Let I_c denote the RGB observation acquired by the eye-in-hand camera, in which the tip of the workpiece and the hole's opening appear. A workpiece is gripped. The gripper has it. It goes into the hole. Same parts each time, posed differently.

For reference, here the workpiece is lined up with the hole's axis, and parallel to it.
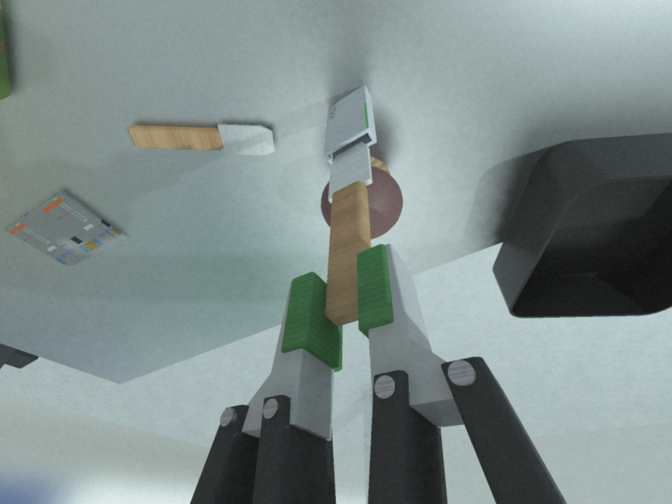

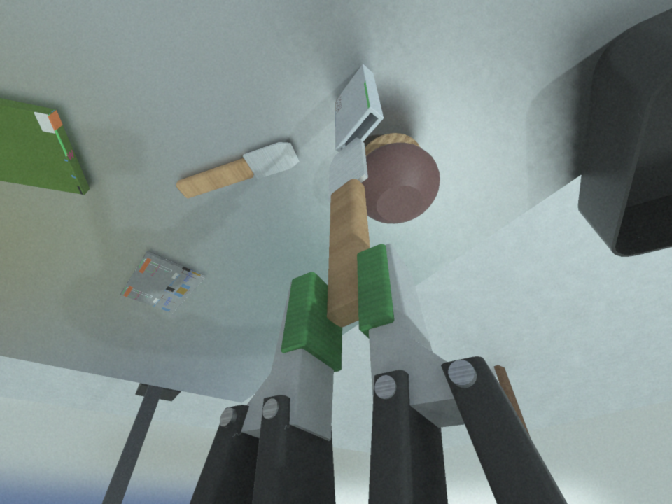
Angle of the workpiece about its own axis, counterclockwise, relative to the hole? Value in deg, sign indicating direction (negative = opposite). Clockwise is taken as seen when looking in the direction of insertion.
-10
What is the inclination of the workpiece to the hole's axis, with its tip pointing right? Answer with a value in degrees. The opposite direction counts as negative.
0
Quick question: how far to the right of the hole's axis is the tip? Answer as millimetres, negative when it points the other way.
-6.9
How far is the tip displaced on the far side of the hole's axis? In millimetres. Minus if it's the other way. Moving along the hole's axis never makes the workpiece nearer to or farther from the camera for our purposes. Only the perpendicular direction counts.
5.7
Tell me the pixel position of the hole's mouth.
(358,134)
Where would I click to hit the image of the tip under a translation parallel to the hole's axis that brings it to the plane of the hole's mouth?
(346,146)
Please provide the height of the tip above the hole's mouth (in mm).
1.3 mm

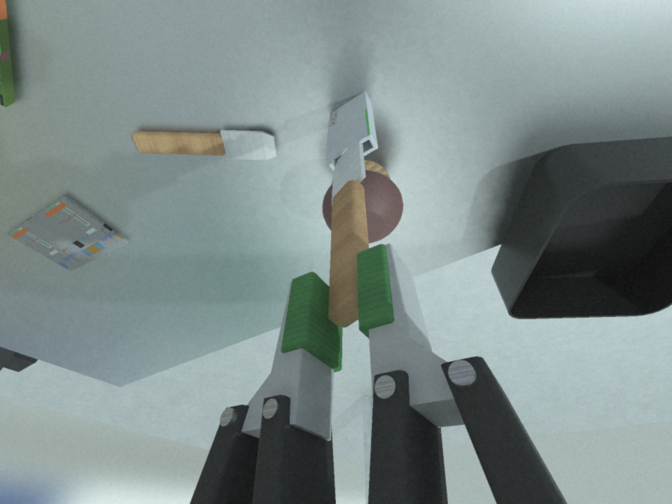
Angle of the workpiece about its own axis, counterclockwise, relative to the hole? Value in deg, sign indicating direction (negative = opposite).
21
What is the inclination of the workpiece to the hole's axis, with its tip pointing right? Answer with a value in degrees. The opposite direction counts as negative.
0
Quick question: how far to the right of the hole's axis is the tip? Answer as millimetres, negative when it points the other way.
-2.2
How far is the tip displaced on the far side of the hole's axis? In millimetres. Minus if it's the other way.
-3.5
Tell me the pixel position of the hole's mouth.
(351,154)
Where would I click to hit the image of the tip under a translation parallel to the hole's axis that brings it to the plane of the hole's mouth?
(347,148)
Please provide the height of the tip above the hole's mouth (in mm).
2.1 mm

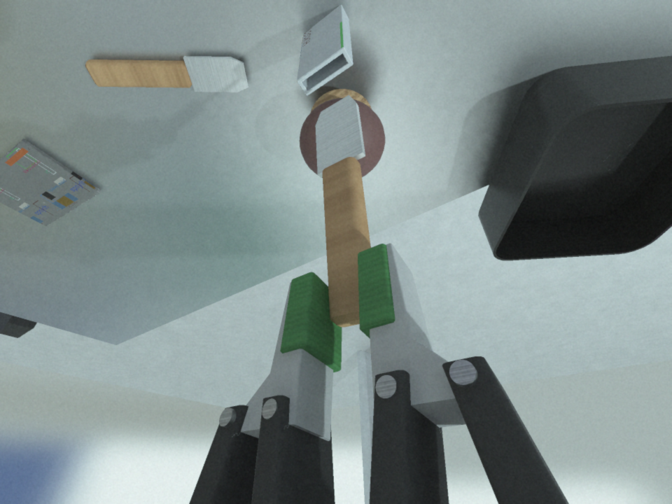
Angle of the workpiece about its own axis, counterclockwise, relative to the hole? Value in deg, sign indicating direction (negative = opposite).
0
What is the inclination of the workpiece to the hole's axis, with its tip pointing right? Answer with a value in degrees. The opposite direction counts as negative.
-3
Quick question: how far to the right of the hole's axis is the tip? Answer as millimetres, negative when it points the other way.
5.4
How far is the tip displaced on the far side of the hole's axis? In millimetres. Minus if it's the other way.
4.5
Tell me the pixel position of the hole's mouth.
(324,73)
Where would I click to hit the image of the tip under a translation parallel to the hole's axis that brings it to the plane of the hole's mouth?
(334,82)
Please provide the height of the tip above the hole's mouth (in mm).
21.6 mm

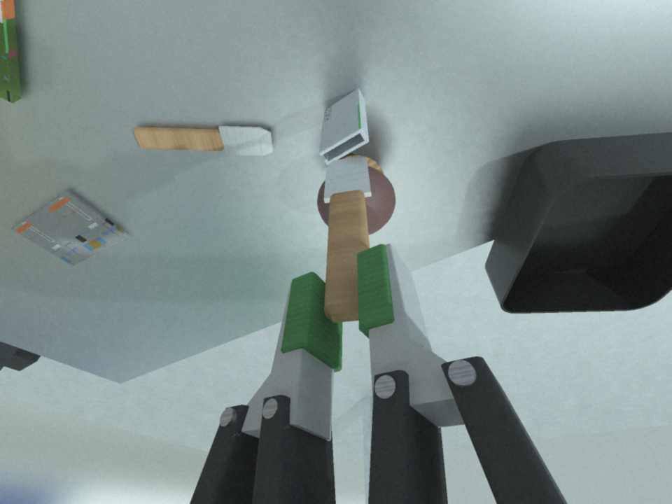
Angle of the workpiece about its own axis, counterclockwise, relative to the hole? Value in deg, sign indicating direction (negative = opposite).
-22
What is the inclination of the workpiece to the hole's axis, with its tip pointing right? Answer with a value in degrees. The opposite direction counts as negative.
-1
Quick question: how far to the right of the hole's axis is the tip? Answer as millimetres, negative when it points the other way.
1.9
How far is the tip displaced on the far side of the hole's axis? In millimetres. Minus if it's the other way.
0.9
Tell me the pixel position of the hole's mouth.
(343,147)
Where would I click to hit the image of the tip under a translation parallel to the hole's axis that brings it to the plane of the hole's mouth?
(346,149)
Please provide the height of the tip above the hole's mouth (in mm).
11.3 mm

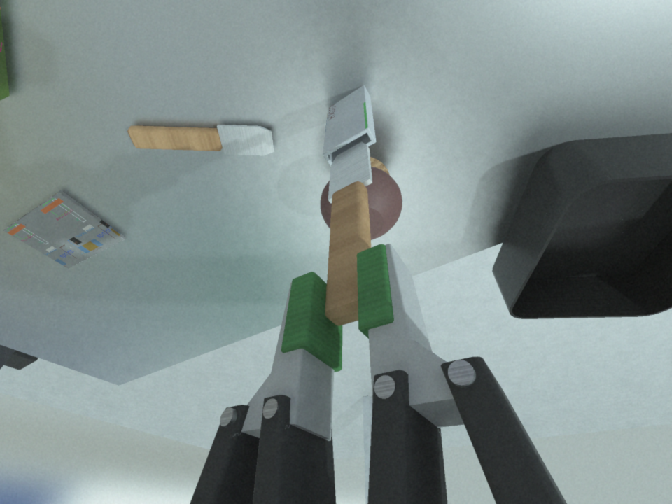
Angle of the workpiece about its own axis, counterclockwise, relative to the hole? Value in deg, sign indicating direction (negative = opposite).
0
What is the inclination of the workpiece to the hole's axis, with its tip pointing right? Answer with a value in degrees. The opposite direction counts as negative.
0
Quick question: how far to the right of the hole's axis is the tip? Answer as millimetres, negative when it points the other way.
0.4
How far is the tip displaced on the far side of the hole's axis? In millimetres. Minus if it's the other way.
0.2
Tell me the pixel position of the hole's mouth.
(348,148)
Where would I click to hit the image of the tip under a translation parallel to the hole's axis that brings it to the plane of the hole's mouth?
(349,148)
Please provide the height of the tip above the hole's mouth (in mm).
1.0 mm

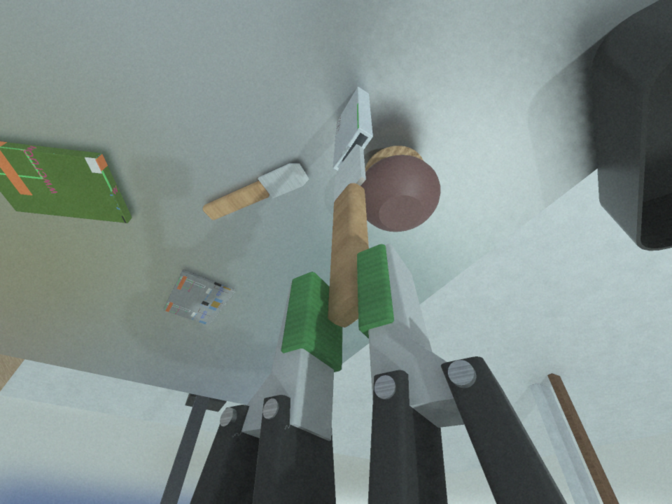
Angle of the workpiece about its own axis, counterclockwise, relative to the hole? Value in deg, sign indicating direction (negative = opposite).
-4
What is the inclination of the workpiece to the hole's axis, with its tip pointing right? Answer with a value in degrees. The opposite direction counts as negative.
-1
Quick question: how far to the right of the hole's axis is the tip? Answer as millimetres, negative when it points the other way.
-1.7
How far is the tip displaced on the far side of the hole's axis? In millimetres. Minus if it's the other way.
-2.2
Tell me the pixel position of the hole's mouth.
(351,153)
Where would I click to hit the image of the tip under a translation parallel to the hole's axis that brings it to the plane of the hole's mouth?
(348,149)
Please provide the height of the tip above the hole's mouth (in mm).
7.2 mm
